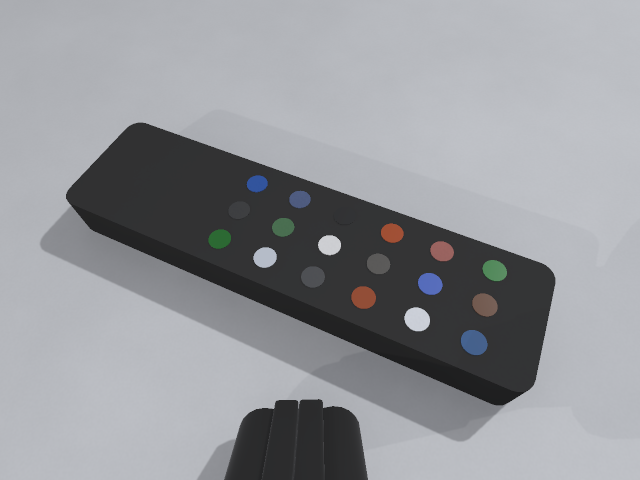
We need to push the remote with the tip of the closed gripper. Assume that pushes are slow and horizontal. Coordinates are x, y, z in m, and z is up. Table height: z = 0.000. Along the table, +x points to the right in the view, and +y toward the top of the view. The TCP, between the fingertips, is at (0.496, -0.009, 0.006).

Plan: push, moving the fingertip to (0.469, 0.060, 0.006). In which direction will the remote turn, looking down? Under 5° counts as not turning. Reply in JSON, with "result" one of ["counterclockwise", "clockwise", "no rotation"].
{"result": "clockwise"}

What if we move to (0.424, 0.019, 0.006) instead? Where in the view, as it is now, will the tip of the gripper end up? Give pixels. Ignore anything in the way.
(60, 331)

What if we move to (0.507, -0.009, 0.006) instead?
(340, 430)

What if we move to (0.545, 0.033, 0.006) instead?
(457, 288)
